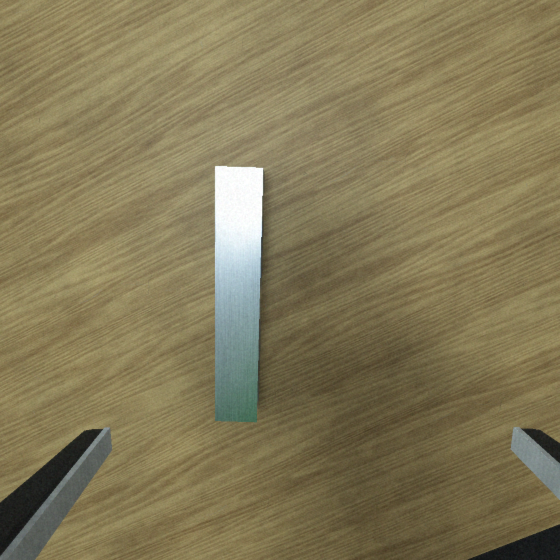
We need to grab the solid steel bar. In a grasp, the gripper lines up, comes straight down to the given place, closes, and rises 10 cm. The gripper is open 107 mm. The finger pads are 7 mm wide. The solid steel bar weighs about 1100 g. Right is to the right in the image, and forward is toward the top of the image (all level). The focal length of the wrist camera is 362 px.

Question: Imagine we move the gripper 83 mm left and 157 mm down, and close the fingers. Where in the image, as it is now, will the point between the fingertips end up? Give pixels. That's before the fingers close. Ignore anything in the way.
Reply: (172, 299)

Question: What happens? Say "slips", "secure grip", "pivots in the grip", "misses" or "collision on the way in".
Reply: collision on the way in

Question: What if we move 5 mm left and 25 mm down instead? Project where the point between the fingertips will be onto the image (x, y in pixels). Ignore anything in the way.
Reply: (289, 391)

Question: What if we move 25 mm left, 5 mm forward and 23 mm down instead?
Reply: (230, 380)

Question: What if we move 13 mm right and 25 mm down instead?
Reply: (343, 392)
